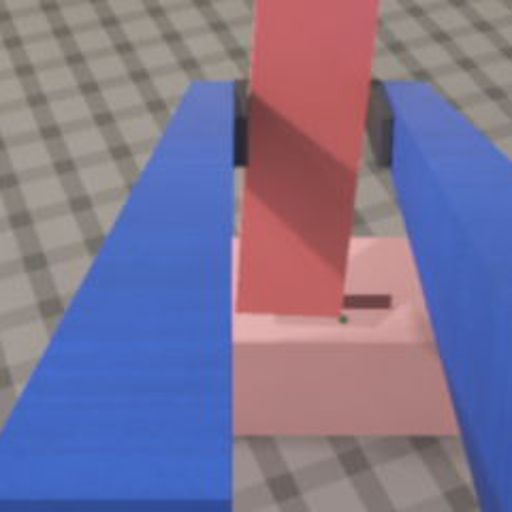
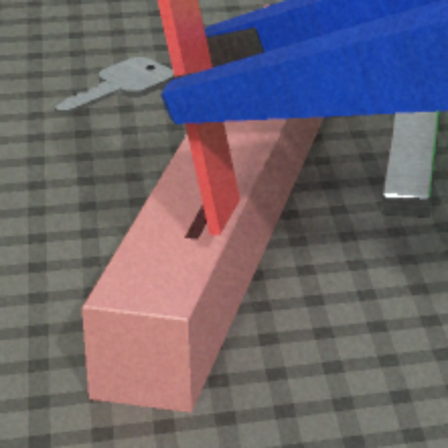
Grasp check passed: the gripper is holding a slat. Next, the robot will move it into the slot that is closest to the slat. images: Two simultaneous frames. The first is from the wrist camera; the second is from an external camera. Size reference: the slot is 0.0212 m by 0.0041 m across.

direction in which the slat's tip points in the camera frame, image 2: [0.13, 0.91, 0.38]

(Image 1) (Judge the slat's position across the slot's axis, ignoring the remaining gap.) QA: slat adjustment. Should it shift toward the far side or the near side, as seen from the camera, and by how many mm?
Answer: Far side, 11.8 mm

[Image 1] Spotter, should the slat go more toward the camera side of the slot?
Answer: No
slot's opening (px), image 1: (341, 301)

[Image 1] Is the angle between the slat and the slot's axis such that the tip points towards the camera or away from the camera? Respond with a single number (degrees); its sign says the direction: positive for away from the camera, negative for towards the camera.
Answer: -11

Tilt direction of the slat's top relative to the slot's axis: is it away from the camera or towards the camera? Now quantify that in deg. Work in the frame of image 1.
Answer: away, 11°
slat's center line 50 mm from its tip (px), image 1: (309, 77)
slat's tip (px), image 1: (287, 311)
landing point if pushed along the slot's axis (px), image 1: (286, 342)
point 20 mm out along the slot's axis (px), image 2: (199, 159)
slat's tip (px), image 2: (225, 217)
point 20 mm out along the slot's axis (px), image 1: (347, 231)
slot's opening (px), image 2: (201, 218)
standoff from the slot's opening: 9.2 mm
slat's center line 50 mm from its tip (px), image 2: (189, 53)

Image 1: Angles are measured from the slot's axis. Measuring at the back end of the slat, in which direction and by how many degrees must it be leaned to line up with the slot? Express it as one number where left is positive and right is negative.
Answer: +2°

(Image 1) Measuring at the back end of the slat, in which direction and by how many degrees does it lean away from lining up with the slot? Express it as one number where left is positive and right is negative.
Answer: -2°
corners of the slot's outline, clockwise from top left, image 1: (288, 294), (391, 294), (394, 309), (289, 309)
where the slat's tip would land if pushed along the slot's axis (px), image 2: (226, 245)
